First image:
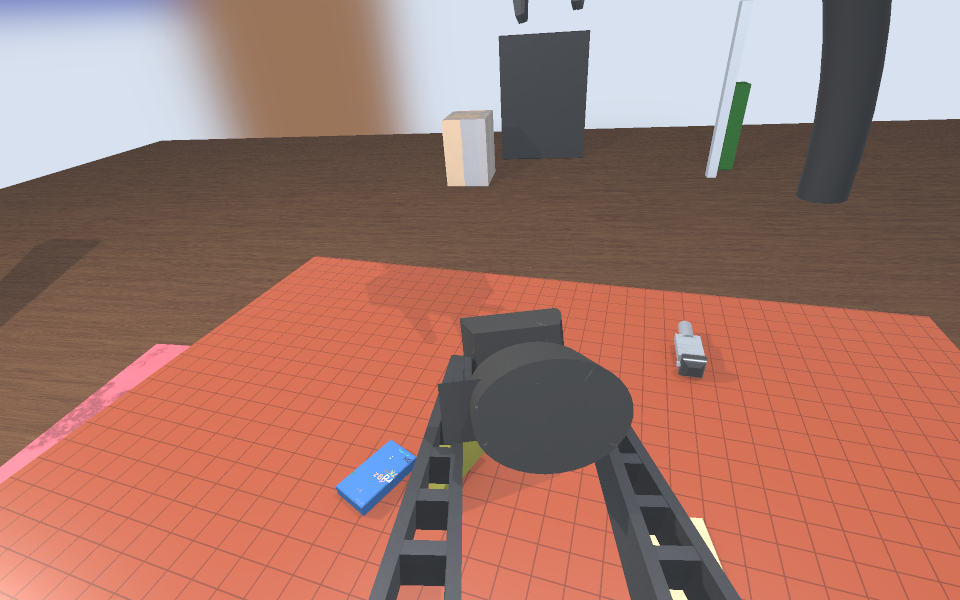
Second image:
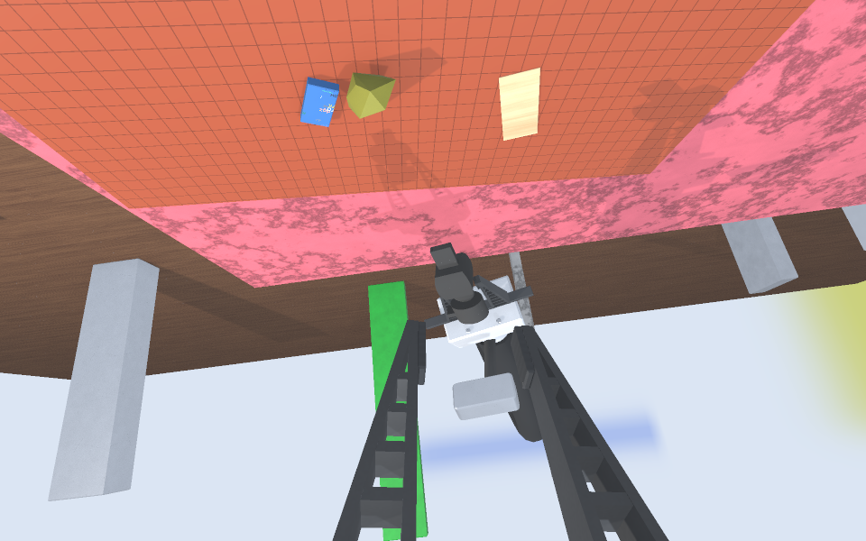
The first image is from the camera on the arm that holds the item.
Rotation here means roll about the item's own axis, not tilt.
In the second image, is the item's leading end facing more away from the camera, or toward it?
Toward
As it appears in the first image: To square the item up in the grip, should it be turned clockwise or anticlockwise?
Clockwise
